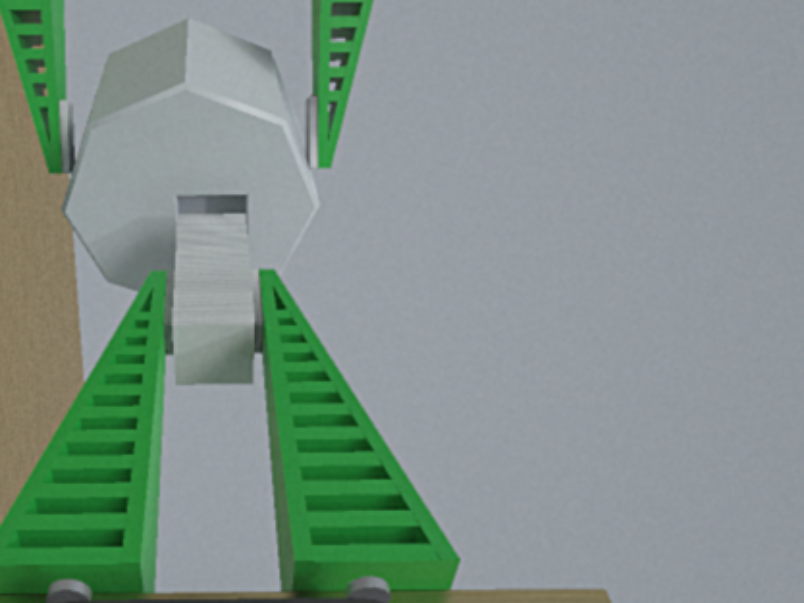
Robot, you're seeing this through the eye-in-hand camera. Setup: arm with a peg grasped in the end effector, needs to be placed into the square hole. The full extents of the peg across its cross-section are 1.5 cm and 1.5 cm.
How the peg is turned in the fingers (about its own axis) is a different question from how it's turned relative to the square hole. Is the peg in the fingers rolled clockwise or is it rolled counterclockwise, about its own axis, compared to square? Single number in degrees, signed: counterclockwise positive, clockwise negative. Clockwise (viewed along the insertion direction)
0
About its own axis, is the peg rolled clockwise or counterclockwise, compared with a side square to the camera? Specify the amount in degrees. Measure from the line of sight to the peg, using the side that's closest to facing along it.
0°
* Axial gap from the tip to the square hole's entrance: 7.2 mm
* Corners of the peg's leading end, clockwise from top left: [177, 215], [245, 213], [244, 268], [180, 270]
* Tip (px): [212, 242]
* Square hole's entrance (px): [211, 226]
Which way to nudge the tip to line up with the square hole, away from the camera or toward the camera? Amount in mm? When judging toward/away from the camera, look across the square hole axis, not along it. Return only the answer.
0.0 mm
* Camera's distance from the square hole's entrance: 17.6 cm
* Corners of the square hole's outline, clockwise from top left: [175, 196], [246, 195], [245, 254], [178, 255]
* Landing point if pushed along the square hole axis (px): [211, 226]
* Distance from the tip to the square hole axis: 0.0 mm
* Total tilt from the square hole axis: 0°
